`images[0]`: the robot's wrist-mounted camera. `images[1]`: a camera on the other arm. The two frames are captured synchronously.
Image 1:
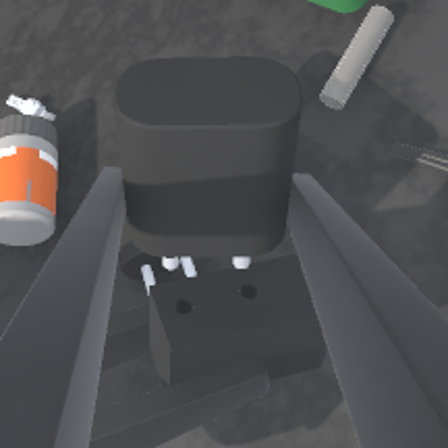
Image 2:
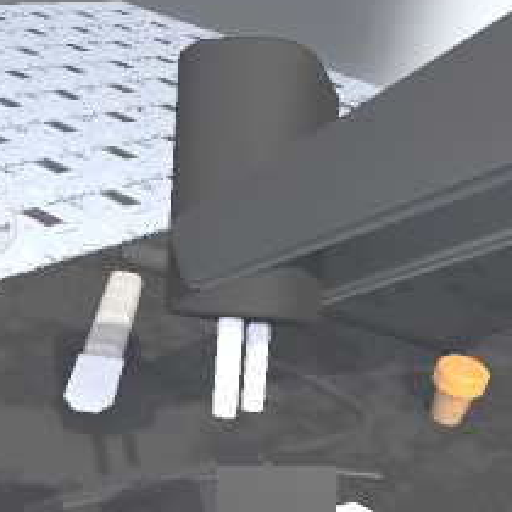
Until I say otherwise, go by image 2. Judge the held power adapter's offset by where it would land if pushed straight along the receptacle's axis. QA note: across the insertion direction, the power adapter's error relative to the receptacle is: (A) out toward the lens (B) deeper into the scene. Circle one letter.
A
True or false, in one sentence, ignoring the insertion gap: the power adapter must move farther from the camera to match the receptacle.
True, it must move farther from the camera.
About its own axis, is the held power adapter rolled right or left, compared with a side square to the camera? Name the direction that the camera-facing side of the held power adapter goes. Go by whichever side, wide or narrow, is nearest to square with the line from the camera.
Left
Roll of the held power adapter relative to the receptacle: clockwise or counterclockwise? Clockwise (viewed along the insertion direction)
Clockwise
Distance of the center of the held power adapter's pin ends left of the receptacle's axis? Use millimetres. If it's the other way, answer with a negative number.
5
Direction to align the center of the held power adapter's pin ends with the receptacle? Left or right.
Right
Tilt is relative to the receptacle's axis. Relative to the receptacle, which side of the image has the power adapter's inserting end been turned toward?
Left
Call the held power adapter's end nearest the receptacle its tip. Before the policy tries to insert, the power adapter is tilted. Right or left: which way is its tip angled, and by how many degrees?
Left, 4.1 degrees
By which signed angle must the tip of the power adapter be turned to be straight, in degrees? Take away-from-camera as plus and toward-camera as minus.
-3.9°
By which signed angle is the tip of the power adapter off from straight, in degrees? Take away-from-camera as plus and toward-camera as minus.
+3.9°
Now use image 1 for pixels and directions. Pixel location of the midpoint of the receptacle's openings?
(216, 298)
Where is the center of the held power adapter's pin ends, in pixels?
(206, 263)
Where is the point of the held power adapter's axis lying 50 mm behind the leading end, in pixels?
(206, 123)
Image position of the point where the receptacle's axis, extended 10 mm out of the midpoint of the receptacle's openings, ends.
(219, 274)
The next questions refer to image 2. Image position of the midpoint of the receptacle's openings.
(265, 459)
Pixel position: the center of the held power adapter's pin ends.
(239, 413)
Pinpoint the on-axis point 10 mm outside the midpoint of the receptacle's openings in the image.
(266, 408)
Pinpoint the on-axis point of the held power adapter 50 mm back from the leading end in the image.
(260, 135)
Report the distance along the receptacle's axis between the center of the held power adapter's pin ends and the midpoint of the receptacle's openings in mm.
9 mm
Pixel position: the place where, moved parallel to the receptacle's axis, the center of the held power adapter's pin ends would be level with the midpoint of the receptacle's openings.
(238, 459)
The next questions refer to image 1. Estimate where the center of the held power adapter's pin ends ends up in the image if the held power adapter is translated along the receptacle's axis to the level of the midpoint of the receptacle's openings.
(204, 285)
